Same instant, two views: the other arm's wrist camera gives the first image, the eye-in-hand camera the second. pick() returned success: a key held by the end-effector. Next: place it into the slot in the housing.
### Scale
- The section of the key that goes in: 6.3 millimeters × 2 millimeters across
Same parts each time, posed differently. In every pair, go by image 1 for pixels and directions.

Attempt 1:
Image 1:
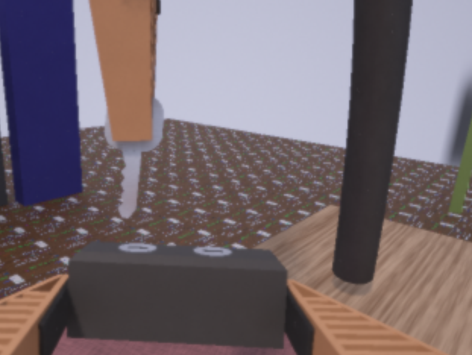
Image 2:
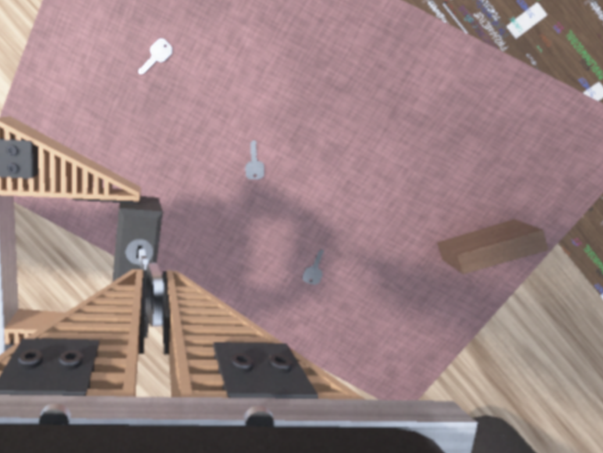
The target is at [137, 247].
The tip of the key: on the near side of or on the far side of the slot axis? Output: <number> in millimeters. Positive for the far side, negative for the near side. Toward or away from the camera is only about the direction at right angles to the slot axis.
1
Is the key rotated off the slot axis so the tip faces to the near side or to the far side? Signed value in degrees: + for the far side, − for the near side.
-6
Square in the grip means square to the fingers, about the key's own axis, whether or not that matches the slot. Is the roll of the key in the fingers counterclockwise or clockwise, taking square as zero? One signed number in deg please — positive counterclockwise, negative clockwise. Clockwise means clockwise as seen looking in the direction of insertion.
-1

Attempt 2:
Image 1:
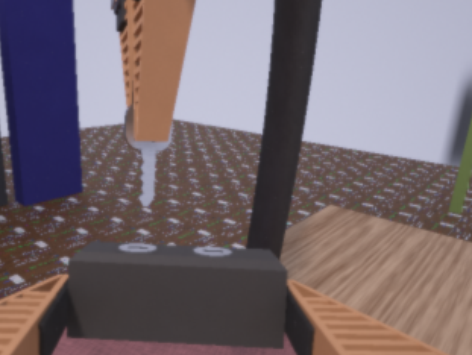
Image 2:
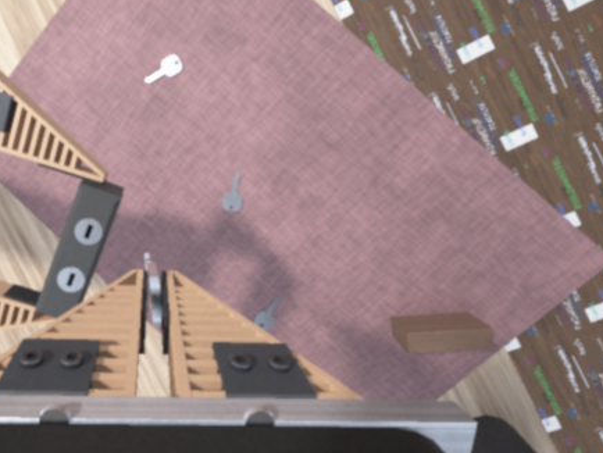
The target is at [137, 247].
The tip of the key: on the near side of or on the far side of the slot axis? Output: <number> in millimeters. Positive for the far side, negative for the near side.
27
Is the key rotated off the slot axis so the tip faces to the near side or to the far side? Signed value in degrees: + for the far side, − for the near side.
-4
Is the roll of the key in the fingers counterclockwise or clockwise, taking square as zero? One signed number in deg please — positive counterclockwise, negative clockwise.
6
